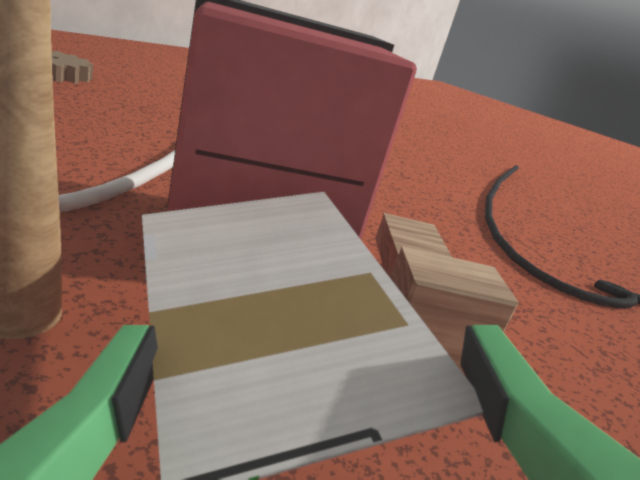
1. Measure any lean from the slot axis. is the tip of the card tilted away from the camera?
no

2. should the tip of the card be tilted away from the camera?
yes

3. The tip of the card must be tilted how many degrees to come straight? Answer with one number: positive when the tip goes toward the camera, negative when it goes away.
-5°

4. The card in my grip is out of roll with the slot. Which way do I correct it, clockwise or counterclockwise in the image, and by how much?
Clockwise, by 14°.

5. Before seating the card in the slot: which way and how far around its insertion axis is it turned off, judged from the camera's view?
counterclockwise 14°

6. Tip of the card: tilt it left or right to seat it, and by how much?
Right by 9°

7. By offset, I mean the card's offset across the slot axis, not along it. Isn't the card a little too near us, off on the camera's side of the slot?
No

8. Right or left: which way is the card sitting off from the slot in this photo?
left

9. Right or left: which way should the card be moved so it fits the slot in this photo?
right
